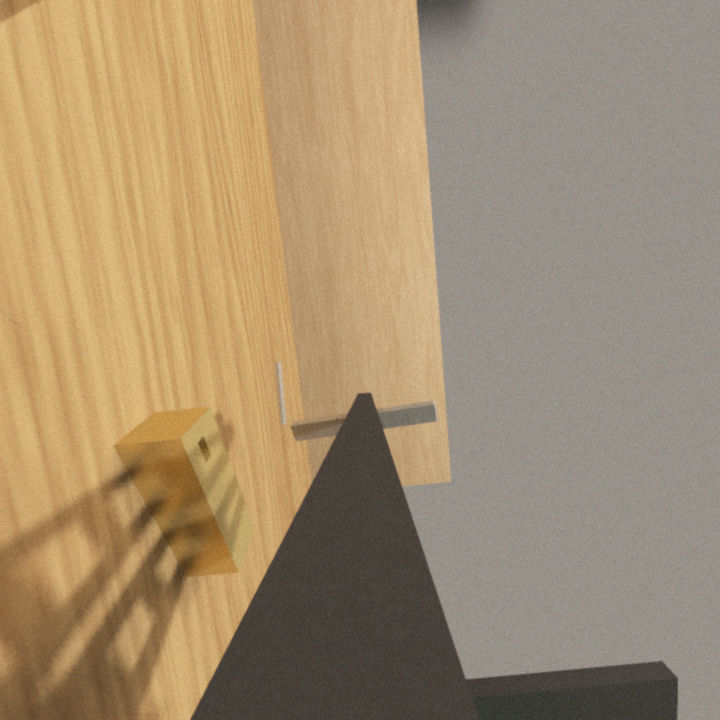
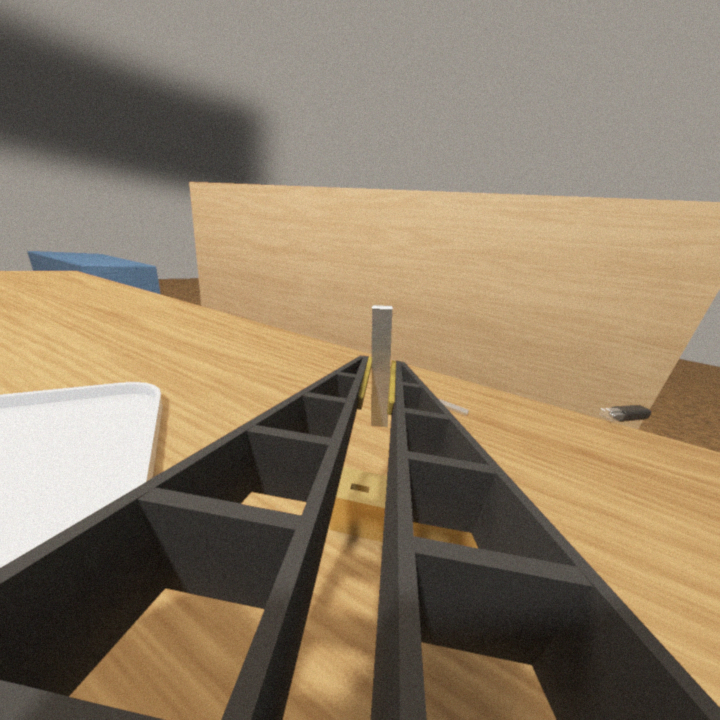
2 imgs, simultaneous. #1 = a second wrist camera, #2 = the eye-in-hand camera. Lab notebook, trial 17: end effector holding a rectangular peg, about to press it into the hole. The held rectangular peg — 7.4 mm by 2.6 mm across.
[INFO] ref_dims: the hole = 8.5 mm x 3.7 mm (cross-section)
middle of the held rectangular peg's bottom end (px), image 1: (293, 431)
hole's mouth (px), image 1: (204, 449)
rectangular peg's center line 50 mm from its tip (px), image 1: (425, 412)
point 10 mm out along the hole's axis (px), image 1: (233, 446)
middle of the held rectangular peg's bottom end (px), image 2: (379, 425)
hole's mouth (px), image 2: (359, 487)
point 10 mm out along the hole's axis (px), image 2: (362, 470)
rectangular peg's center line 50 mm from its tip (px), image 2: (382, 316)
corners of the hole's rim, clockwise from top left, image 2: (351, 482), (369, 486), (368, 493), (349, 489)
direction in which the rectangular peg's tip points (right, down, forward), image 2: [0.00, 0.90, 0.43]
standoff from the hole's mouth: 27.4 mm
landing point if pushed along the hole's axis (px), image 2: (371, 472)
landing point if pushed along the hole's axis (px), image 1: (221, 438)
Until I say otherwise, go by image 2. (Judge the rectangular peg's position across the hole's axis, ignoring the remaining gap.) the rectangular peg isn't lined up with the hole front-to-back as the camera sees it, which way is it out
back, away from the camera
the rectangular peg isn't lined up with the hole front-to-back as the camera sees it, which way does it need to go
forward, toward the camera
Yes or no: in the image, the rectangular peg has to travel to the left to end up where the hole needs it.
Yes
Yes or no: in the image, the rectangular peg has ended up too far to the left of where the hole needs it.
No
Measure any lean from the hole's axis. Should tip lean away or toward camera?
toward
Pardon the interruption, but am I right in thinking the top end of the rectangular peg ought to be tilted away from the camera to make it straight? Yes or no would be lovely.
Yes
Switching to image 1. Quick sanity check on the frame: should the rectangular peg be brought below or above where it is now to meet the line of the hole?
Below
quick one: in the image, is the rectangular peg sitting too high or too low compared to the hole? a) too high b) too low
a
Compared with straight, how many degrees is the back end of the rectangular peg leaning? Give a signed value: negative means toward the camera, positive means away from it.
-8°
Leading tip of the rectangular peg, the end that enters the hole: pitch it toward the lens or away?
Toward the lens
